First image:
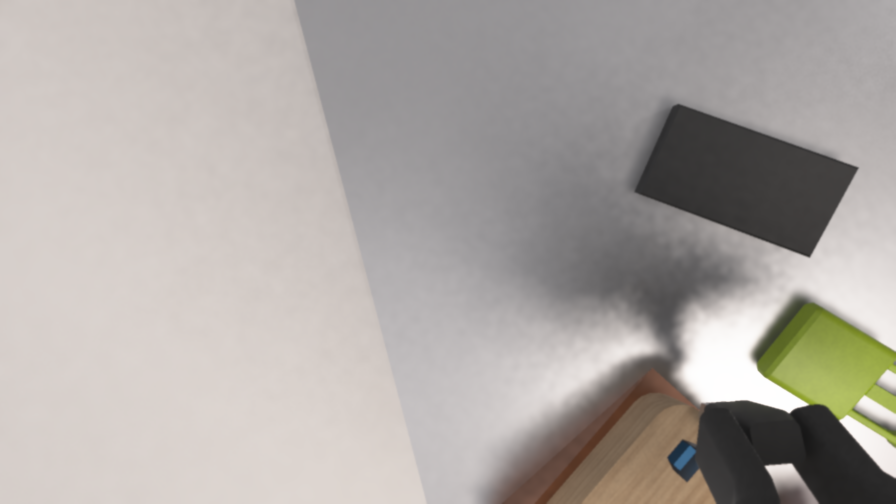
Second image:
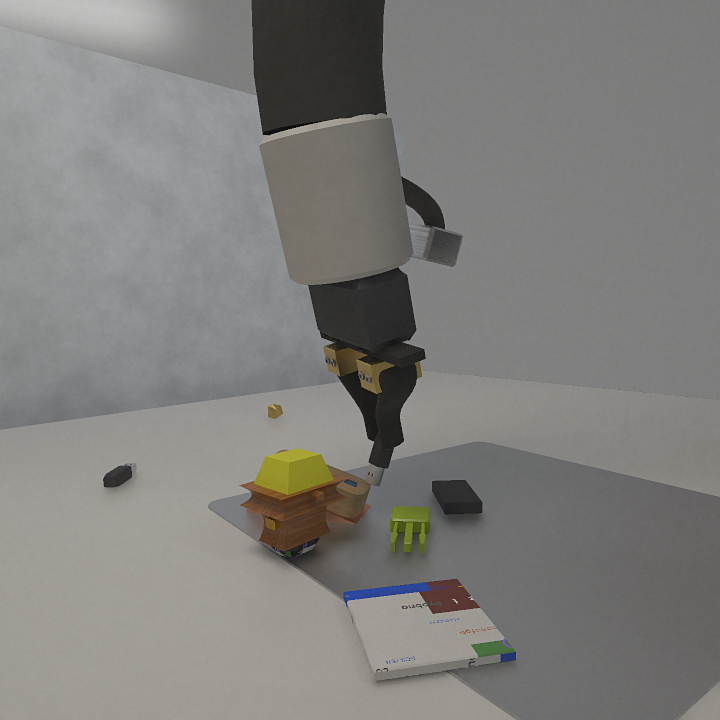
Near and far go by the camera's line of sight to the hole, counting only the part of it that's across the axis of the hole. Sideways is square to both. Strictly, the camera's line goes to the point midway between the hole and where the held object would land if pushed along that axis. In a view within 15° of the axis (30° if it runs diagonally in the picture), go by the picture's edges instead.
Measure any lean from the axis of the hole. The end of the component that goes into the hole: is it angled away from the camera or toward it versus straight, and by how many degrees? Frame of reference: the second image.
Toward the camera, 13°
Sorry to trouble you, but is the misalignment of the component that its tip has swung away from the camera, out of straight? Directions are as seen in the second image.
No
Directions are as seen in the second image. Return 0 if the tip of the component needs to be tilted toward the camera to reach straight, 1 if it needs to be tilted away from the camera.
1
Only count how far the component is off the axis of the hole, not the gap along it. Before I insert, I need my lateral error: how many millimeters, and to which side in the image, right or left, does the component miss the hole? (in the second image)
13 mm, right
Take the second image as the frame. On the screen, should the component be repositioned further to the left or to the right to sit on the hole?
It should be repositioned further to the left.
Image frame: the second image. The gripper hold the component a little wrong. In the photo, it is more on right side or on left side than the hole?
Right side
